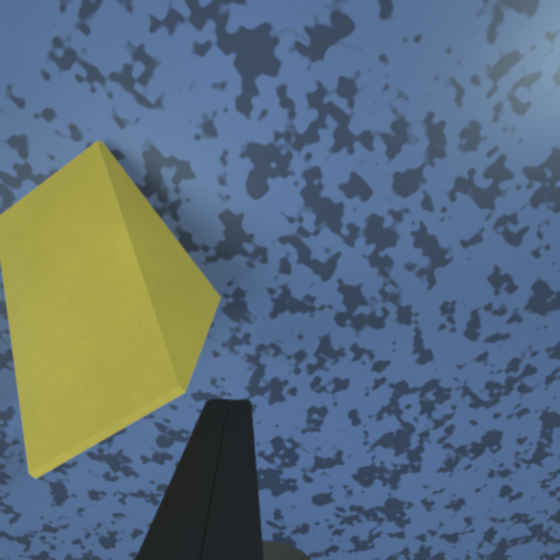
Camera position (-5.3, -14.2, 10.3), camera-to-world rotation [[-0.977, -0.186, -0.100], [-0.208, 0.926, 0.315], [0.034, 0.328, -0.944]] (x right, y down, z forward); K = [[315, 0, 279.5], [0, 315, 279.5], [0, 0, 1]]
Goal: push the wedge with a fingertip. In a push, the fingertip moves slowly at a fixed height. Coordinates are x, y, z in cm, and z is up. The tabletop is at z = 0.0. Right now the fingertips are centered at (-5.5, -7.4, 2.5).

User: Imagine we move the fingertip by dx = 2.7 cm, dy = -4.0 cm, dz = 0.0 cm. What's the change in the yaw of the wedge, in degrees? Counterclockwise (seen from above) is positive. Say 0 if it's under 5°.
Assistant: 45
